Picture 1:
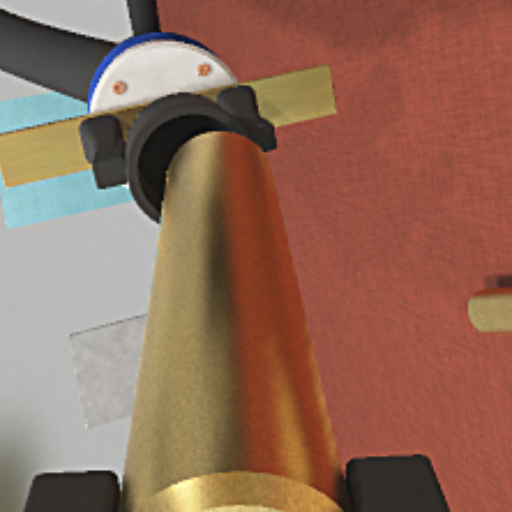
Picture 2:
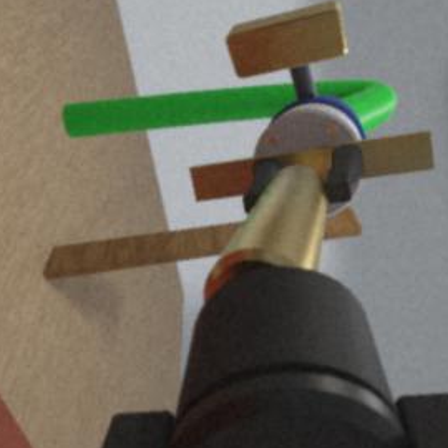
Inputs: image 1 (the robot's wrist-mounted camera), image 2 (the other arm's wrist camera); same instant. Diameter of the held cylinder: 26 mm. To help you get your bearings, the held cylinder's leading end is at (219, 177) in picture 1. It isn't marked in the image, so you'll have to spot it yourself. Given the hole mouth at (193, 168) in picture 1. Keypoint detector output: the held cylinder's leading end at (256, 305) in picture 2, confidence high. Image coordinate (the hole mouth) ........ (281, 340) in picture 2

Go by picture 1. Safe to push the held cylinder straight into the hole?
No. Swing the held cylinder's tail end 7° right and 11° up in the image, pivoting on its tip. Shift the held cylinder 5 mm left. Then guide it straight in.

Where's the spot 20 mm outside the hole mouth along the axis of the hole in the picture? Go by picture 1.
(202, 187)

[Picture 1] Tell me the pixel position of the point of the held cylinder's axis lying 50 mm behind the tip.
(224, 298)

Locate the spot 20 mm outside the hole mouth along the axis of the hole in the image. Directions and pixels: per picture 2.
(278, 280)

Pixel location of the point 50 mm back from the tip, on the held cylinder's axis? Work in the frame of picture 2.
(284, 230)

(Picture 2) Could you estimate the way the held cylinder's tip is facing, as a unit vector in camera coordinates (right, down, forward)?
[-0.13, 0.20, -0.97]

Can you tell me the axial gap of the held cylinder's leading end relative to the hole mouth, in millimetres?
12 mm

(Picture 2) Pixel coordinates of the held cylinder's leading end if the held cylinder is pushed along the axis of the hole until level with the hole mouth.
(255, 344)

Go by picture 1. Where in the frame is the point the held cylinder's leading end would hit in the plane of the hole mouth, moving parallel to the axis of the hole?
(213, 166)
